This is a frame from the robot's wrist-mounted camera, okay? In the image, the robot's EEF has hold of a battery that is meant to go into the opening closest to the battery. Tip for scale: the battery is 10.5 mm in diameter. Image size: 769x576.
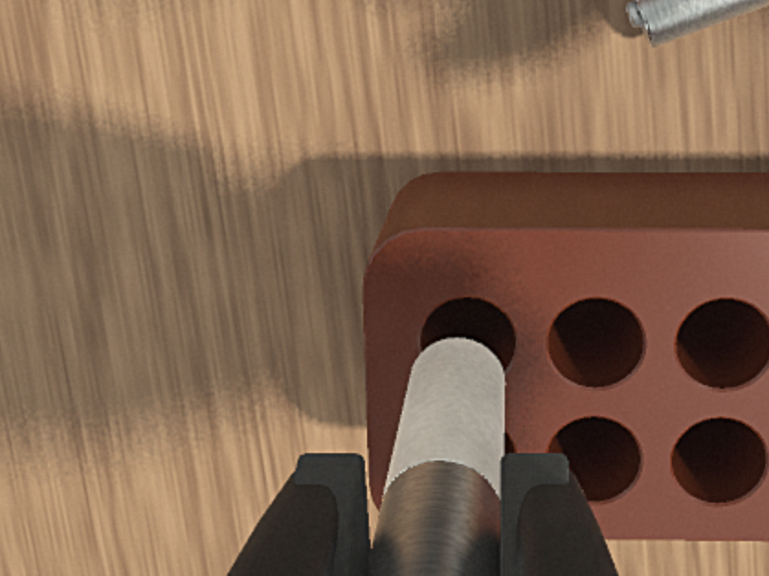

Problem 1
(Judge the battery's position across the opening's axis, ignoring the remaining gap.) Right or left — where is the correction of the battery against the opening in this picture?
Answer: Right
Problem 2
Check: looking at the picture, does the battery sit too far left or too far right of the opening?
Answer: Too far left
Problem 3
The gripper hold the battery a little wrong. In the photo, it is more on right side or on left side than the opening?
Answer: Left side
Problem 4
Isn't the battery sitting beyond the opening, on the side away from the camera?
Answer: No
